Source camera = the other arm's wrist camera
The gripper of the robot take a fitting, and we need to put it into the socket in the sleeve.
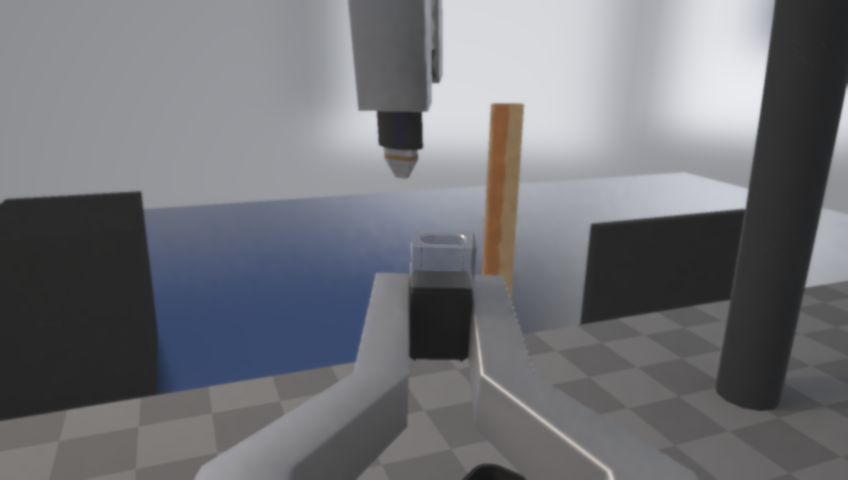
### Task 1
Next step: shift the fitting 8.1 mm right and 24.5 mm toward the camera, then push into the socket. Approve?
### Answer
No. Tilt the fitting's tail end 3 degrees right and 2 degrees away from the camera, pivoting on its tip. Twist it 22 degrees counterclockwise, as seen from its tail end. Then make that move, and slide it straight in.

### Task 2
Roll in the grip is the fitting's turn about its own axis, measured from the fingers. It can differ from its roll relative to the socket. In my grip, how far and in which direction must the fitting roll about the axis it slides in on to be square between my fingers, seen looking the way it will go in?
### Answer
14° counterclockwise

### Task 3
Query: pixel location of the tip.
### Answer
[401, 176]

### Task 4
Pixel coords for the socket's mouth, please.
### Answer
[443, 238]

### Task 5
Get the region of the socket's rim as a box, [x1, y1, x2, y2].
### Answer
[421, 233, 464, 243]

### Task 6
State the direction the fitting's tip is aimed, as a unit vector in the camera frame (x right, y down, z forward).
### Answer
[0.02, 0.87, 0.48]

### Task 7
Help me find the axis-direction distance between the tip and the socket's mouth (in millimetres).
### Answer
1.7 mm

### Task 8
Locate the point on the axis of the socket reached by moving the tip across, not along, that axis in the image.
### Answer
[443, 229]

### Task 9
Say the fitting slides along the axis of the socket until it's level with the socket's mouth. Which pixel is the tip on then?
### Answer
[401, 184]

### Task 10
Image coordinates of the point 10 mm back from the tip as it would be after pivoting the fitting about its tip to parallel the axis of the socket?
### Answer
[402, 129]
